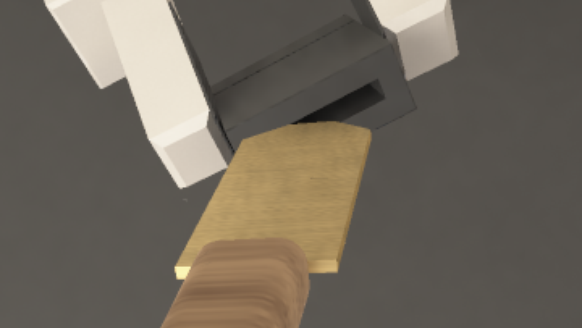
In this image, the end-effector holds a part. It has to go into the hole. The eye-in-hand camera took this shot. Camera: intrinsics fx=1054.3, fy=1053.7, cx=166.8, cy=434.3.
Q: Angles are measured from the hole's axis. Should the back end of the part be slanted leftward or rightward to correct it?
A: It should be slanted rightward.
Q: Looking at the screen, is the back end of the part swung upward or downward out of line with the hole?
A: downward
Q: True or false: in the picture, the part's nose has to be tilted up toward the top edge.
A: False
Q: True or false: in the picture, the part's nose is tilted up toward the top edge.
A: True
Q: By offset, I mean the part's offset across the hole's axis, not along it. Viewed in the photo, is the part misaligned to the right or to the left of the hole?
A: Left
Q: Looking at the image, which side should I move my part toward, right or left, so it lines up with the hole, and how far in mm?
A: Right, 3.0 mm
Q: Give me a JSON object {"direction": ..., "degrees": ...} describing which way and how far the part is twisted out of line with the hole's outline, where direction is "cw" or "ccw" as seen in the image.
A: {"direction": "cw", "degrees": 18.6}
